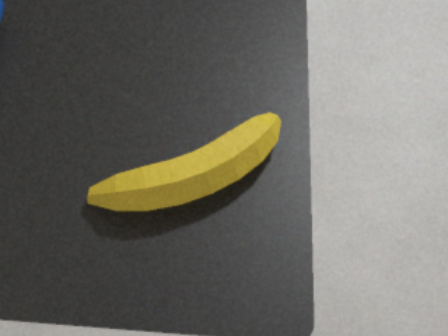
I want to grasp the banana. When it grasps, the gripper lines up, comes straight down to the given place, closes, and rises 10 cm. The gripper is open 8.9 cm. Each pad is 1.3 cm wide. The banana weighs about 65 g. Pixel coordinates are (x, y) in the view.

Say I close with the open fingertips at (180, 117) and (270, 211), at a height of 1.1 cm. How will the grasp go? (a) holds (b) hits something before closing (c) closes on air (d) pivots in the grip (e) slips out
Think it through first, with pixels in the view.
Way in: clear.
The fingers overlap it by 1.7 cm from their tips.
Width at the pads: 3.2 cm
Once gripped, the pads press on it head-on.
Weight: about 65 g
Center of mass: (196, 168), 1.8 cm horizontally from the middle of where it's gripped
The pads can hold that.
Answer: a
